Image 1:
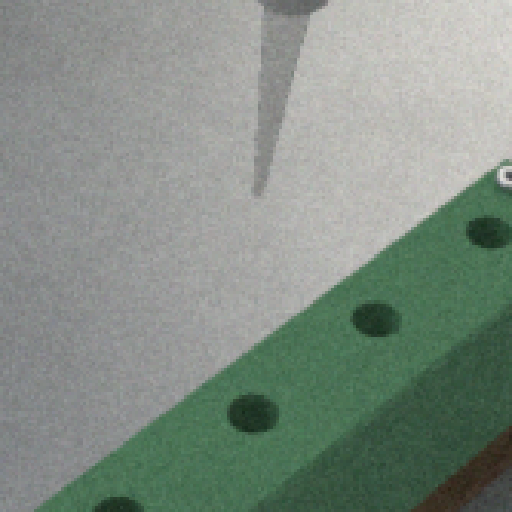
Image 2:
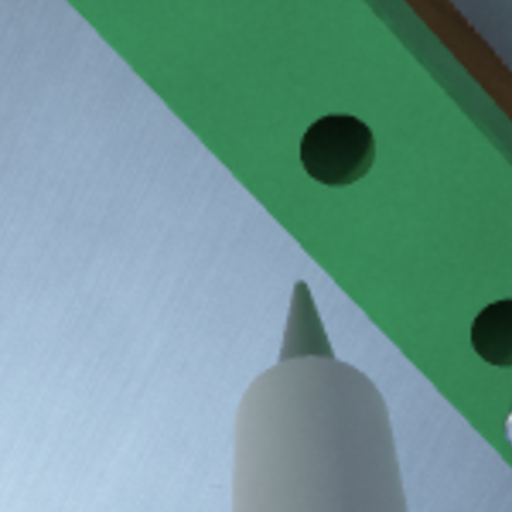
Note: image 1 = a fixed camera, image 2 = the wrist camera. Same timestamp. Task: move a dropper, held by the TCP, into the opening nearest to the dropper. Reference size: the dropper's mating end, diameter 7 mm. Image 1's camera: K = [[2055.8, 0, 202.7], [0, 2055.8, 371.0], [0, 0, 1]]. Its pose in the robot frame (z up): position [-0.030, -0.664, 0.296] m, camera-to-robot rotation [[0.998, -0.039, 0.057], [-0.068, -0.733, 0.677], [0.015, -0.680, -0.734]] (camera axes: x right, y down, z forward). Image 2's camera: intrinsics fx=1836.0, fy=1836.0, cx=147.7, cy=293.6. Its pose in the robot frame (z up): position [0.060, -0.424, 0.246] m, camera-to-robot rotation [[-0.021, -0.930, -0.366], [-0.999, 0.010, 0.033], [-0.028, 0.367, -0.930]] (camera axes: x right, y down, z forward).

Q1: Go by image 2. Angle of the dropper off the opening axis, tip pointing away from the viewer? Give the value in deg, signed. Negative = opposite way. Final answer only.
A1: 5

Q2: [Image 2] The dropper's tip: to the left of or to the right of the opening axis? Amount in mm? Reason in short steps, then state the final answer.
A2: Tip at [300, 287], opening at [337, 150]
Gap along the axis ≈ 43.0 mm
Pushed straight in, it lands at [282, 152]
Its miss has a component of 55.1 px to the left
Scale that way ≈ 8.69 px/mm
Offset = 55.1 / 8.69 = 6.3 mm
Answer: Left, 6.3 mm

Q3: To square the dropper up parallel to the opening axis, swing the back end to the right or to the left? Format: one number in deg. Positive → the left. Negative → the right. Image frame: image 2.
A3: -1

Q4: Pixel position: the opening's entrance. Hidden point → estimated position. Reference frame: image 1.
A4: [253, 413]

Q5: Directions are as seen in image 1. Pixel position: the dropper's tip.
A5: [257, 194]

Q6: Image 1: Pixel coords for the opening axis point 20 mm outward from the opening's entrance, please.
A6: [257, 329]

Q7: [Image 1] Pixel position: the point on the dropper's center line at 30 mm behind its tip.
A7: [282, 33]

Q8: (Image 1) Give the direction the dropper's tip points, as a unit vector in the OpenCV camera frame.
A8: [-0.10, 0.70, 0.71]

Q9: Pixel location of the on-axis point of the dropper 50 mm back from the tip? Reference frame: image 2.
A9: [317, 495]

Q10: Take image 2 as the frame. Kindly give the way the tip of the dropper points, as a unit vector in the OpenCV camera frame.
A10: [0.06, -0.29, 0.96]

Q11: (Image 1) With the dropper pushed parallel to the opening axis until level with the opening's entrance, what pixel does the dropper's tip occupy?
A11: [248, 385]
